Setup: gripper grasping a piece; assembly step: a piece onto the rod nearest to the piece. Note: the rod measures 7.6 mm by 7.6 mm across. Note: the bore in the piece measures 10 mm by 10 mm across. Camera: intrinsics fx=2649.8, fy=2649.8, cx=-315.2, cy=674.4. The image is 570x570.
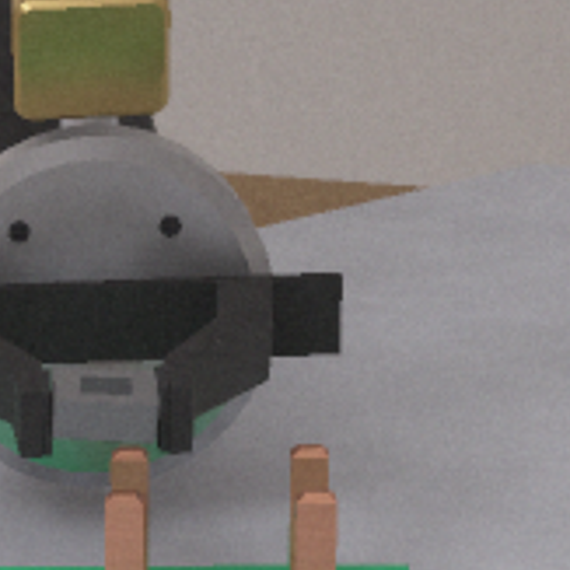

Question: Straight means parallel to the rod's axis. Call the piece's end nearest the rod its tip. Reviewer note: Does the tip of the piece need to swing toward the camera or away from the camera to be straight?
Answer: The tip needs to swing 7° toward the camera.
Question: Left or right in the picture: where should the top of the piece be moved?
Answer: Left
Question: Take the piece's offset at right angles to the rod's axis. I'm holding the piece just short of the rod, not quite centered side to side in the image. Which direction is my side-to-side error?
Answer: Leftward.
